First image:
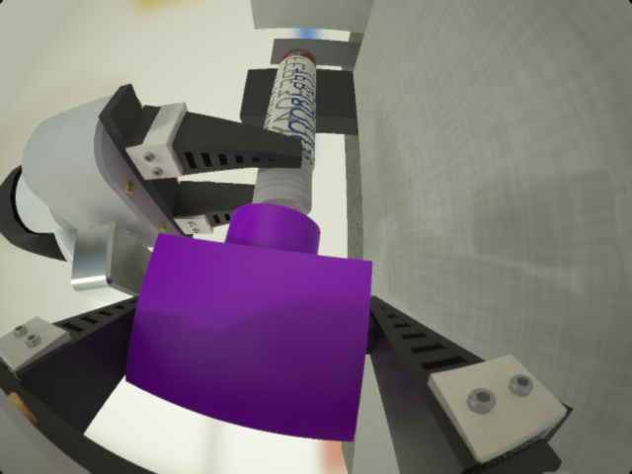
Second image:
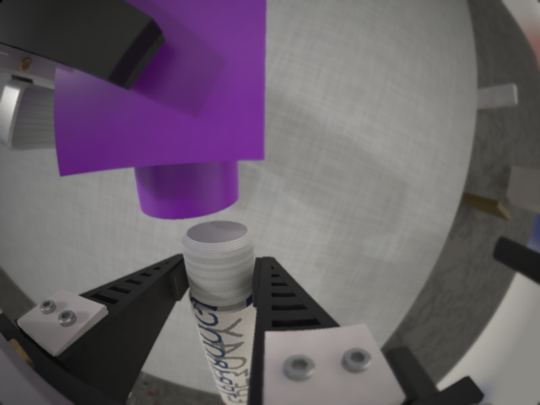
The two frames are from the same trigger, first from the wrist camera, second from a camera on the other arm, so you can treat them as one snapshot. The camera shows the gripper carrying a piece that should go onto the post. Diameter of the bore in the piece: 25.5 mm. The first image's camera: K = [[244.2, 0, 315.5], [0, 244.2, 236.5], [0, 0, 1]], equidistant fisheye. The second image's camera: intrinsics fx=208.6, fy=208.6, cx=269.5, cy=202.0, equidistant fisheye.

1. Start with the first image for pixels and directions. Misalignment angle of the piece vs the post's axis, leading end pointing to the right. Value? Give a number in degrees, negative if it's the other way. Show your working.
Leading end at (275, 226)
50 mm back along its center line: (248, 378)
If it were straight, that would be at (268, 380)
The difference has a component of 20.0 px to the left
At about 3.36 px/mm, that's 20.0 / 3.36 = 6.0 mm
Its rear end leans asin(6.0 / 50) = 7° that way, so its leading end points to the right
=> 7
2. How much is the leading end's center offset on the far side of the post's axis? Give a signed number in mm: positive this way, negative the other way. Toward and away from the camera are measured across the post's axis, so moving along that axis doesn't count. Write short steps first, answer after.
The first image: leading end at (275, 226), post at (281, 211)
The second image: leading end at (189, 198), post at (217, 230)
Let g be the gap along the axis, d the offset away from the first image's camera, and s the offset to the right in the first image
s ≈ -1.6 mm
In the first image it looks 5.3 mm out along the axis: 0.87 g + 0.49 d = 5.3
In the second image it looks -8.0 mm across the axis (right is positive): 0.95 d + 0.31 s = -8.0
Solving: g = 10.5 mm, d = -7.9 mm
=> -7.9
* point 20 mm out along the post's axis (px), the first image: (278, 260)
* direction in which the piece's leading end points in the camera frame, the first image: [0.12, -0.90, 0.41]
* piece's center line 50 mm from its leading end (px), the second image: (186, 35)
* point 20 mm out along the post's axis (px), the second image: (213, 166)
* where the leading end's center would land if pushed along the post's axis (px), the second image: (192, 230)
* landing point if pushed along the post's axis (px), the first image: (278, 200)
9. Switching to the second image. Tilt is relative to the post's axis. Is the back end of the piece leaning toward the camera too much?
Yes
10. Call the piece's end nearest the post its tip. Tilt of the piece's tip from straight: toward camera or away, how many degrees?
Away, 7°
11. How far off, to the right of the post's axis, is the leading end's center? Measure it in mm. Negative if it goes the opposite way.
-7.9
